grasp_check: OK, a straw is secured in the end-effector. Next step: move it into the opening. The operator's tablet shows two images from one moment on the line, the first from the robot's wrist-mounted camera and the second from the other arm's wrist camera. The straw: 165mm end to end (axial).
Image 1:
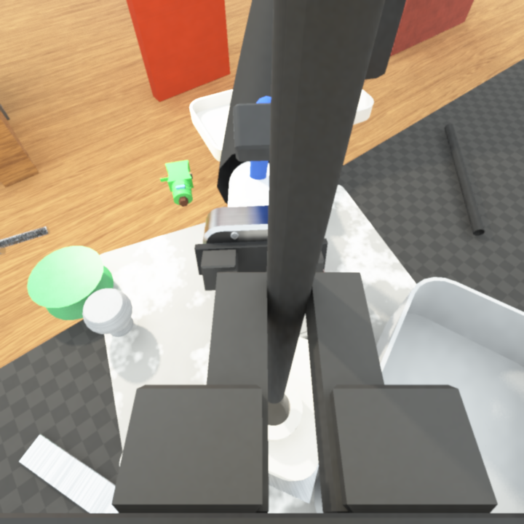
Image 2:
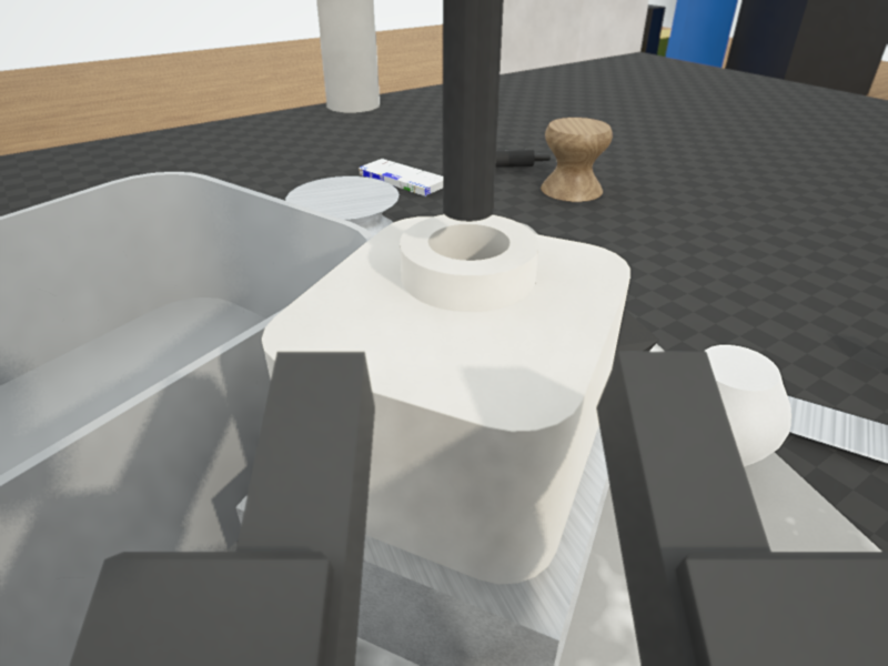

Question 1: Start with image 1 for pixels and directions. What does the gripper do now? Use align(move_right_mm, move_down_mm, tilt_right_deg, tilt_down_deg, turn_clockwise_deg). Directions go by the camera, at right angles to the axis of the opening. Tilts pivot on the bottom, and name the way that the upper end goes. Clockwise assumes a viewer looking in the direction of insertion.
align(-0.3, 4.7, 0, 0, 0)
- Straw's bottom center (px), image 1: (274, 392)
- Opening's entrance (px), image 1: (273, 406)
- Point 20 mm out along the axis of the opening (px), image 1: (274, 398)
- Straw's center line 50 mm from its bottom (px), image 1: (278, 361)
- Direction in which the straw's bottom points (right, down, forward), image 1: [0.00, 0.55, 0.84]
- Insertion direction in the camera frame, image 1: [0.00, 0.55, 0.84]
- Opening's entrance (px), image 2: (469, 241)
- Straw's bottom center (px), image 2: (468, 211)
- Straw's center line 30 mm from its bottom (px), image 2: (471, 41)
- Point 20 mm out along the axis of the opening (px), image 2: (471, 145)
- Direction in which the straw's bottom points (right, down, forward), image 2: [0.00, 0.82, 0.57]
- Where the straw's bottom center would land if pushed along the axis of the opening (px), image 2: (467, 251)
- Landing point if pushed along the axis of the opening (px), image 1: (273, 396)
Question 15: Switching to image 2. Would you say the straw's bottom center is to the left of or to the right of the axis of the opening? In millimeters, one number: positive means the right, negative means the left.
-0.4
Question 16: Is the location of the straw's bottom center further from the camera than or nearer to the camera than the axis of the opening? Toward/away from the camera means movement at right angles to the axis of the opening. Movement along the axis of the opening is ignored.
Nearer
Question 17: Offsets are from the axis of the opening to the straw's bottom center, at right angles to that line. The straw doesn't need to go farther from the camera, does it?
Yes, it does.
